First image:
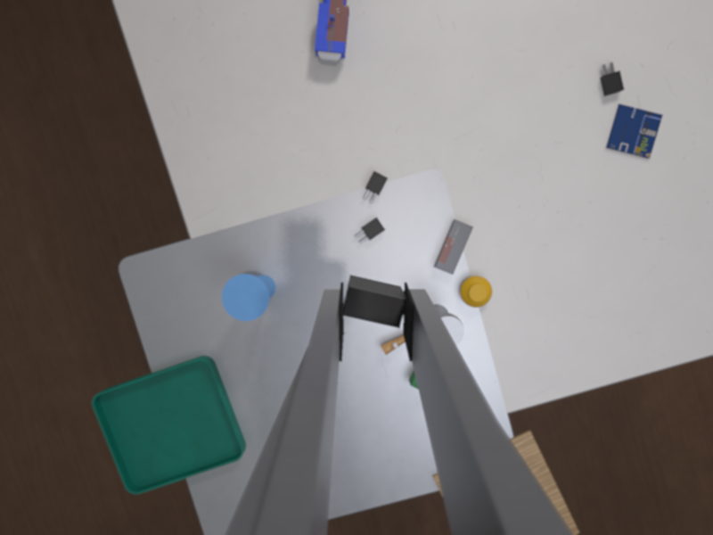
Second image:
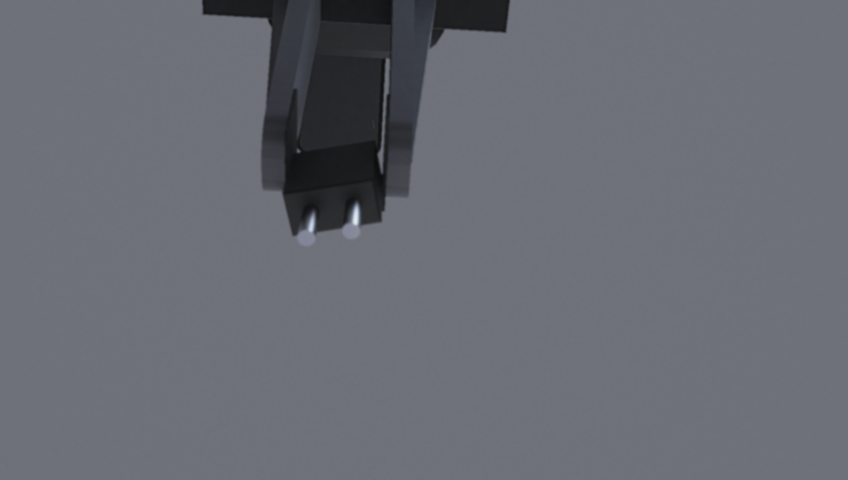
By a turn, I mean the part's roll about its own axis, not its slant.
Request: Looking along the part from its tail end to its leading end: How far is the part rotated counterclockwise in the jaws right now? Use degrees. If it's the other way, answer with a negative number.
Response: -13
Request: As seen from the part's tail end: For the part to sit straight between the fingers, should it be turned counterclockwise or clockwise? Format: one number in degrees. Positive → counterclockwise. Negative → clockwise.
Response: 13
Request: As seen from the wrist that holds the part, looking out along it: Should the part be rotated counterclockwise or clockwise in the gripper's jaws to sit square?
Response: Counterclockwise
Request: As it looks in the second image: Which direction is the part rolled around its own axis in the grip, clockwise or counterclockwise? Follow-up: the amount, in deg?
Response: Counterclockwise, 13°
